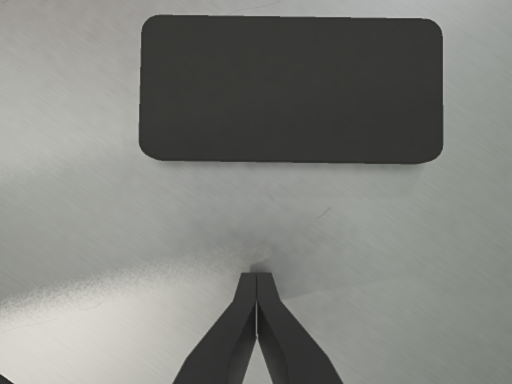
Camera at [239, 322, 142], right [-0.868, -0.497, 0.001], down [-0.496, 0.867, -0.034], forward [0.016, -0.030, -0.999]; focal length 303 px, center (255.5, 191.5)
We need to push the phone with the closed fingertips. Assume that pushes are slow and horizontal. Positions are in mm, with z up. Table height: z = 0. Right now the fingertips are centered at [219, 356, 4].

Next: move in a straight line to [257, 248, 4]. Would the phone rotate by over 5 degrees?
No

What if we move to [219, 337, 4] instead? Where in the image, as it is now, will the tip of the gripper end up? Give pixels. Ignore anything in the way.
[277, 252]

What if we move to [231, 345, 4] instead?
[245, 254]
